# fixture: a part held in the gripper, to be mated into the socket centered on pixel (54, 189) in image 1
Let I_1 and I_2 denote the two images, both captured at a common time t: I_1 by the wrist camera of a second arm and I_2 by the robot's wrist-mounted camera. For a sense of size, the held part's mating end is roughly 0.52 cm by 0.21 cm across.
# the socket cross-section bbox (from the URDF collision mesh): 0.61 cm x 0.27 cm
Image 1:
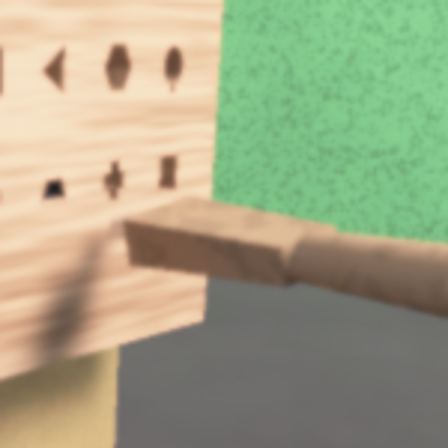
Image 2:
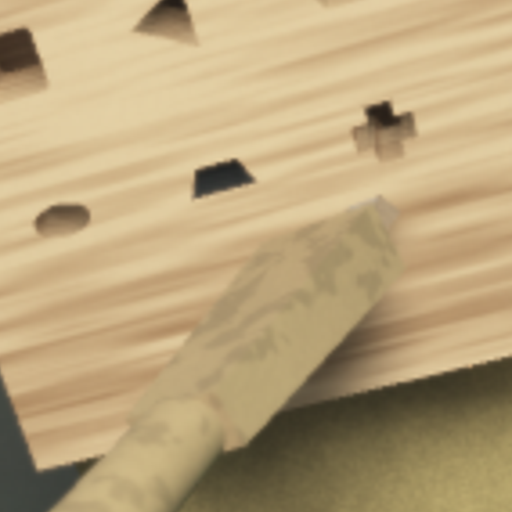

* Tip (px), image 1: (120, 224)
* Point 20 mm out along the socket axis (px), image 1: (185, 200)
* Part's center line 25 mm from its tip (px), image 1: (240, 244)
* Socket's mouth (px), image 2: (220, 177)
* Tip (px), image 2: (371, 210)
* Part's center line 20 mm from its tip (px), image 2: (278, 320)
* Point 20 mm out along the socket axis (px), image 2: (202, 270)
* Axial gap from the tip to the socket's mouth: 3.0 mm
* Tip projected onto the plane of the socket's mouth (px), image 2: (372, 197)
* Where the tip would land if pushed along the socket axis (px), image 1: (102, 222)

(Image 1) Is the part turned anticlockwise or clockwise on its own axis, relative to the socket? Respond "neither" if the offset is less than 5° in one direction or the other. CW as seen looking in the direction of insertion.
Anticlockwise

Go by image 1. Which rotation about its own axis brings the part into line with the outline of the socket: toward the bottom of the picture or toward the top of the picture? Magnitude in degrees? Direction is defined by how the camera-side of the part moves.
12° up

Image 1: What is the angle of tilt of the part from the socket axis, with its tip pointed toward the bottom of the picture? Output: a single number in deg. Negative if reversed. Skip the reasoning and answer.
-2

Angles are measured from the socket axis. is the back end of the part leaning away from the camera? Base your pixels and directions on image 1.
no

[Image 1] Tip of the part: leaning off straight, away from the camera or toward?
Away

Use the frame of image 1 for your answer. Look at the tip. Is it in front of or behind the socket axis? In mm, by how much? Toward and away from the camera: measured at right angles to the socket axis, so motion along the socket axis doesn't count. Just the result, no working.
12.7 mm behind

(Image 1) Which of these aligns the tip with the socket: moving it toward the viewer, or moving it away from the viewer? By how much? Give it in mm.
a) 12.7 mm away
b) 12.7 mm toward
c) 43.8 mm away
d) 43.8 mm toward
b

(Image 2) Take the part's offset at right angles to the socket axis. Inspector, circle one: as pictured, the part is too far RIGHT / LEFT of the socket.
Right

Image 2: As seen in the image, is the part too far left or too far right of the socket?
Too far right

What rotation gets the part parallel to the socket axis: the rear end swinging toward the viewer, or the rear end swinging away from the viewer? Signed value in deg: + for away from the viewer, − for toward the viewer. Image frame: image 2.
-8

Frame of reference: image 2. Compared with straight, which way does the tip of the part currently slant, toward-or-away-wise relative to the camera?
Toward the camera
